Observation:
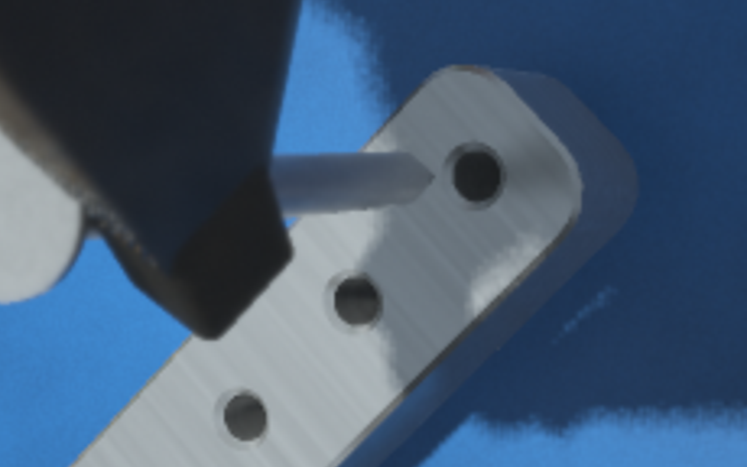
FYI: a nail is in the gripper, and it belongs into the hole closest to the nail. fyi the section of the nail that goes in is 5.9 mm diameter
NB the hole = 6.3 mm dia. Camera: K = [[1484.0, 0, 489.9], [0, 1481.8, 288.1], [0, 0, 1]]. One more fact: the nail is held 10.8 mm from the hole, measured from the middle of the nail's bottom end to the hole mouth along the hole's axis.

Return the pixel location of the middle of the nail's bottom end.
x=431, y=176
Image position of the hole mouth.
x=473, y=176
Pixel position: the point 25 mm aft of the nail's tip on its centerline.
x=334, y=183
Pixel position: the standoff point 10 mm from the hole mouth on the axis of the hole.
x=442, y=178
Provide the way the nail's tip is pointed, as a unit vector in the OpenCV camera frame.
[0.34, -0.10, 0.93]
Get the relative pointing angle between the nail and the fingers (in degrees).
32.9°
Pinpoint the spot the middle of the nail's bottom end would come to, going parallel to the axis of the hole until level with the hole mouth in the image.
x=465, y=174
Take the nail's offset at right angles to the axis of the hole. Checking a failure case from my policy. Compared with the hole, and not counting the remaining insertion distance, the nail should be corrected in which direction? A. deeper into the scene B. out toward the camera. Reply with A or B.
B
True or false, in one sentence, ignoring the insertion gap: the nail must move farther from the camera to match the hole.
False, it must not move farther from the camera.
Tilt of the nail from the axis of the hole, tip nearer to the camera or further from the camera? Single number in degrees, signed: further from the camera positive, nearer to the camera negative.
0.0
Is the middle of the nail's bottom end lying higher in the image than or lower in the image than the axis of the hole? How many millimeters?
Higher, 0.3 mm
